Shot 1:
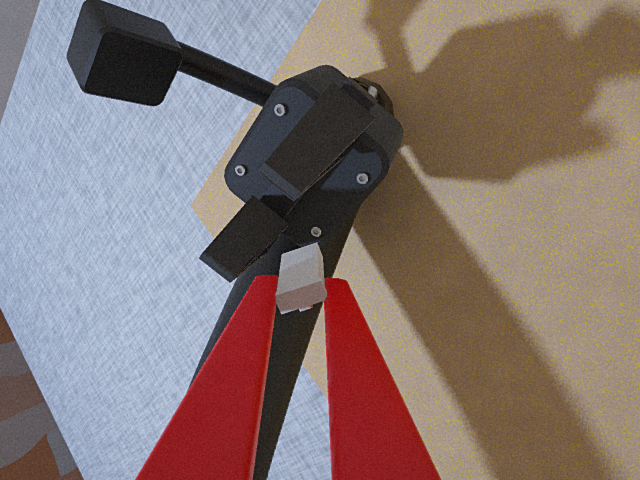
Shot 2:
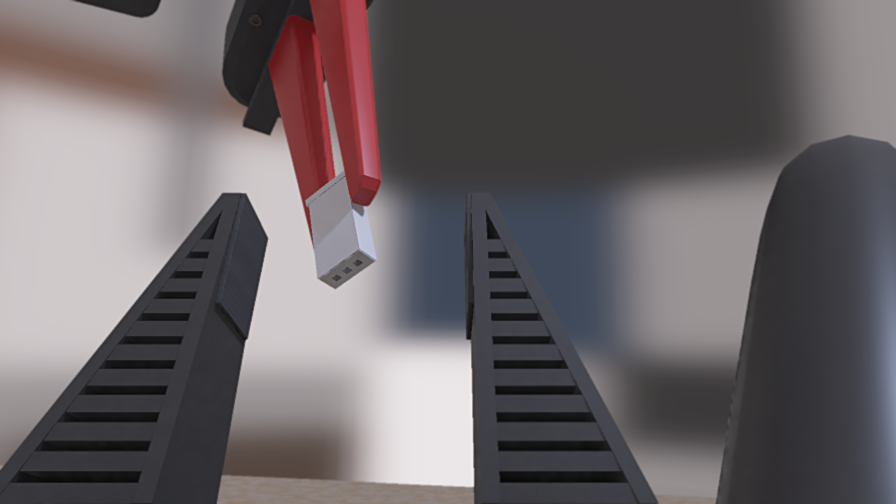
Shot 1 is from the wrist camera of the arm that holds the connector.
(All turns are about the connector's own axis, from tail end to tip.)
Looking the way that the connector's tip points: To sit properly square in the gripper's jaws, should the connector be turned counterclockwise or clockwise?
Clockwise

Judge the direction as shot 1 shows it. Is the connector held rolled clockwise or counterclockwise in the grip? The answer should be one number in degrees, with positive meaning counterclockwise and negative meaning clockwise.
22.8

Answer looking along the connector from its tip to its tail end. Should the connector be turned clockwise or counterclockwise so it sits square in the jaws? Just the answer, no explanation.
Counterclockwise
